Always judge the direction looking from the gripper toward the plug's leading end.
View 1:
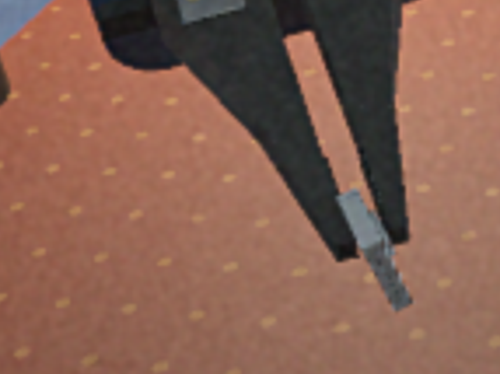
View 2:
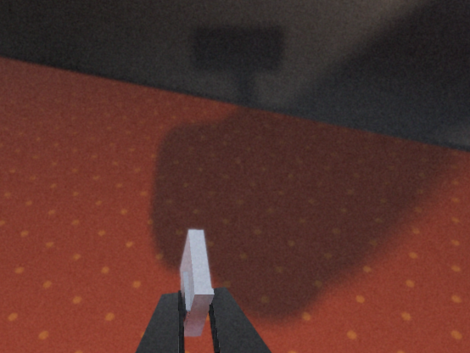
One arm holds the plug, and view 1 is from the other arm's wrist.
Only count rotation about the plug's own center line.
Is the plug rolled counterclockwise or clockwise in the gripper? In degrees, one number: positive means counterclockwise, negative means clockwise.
-12
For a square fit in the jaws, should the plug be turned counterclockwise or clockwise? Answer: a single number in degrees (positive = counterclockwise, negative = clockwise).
12
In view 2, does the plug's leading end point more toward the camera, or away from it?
Away
